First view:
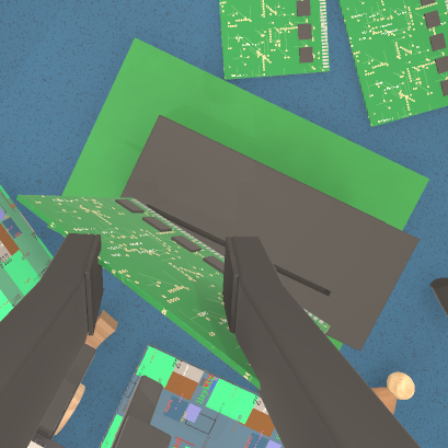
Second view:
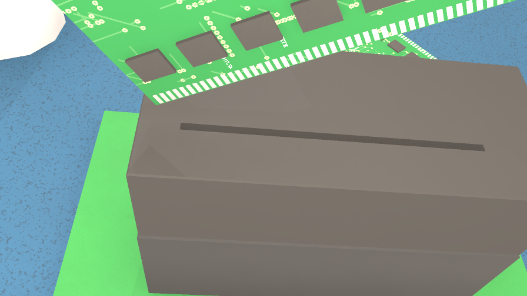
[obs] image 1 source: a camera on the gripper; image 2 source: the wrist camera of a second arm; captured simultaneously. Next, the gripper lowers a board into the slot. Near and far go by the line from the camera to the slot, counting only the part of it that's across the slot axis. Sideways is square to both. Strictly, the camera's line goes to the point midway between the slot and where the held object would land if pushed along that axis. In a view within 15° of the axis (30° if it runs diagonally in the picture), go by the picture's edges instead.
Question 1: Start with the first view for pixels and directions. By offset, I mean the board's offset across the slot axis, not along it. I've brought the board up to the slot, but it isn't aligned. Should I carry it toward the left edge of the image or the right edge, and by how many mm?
The right edge, 7.9 mm
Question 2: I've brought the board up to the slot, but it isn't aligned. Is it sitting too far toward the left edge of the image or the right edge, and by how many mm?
The left edge, 7.9 mm
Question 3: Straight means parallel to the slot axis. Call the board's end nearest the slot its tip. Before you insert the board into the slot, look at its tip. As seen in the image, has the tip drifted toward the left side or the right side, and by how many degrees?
The right side, 22 degrees
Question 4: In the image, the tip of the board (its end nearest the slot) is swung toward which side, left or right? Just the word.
right
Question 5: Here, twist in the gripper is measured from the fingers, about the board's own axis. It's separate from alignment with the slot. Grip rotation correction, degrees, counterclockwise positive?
+28°
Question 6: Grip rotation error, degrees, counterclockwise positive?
-28°
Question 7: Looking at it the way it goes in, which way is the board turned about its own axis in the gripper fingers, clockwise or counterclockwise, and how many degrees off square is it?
28° clockwise
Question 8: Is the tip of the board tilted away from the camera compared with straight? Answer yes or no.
yes
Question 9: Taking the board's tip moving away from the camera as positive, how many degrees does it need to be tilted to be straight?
-21°
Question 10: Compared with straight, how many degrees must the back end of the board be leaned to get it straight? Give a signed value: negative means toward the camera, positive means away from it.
+21°
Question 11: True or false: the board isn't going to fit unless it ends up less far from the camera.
False
